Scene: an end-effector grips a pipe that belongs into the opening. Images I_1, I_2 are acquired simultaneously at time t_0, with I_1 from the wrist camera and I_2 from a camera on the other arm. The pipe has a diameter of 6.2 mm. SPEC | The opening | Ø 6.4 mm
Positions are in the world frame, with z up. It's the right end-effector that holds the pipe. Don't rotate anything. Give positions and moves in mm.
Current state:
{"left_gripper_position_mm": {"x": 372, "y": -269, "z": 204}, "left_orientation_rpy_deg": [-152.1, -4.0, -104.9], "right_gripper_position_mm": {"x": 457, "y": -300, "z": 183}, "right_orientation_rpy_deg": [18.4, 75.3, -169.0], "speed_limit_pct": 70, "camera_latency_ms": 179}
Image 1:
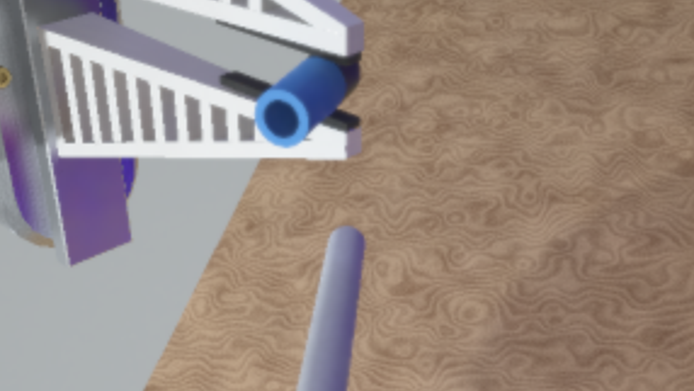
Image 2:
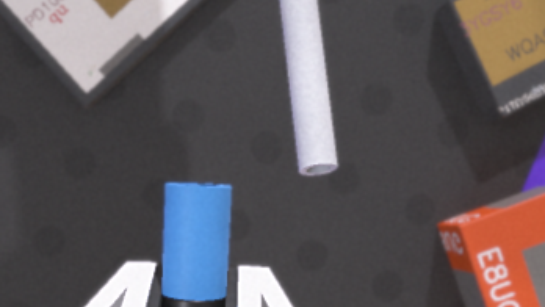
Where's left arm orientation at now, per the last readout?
[-152.1, -4.0, -104.9]

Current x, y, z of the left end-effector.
{"x": 372, "y": -269, "z": 204}
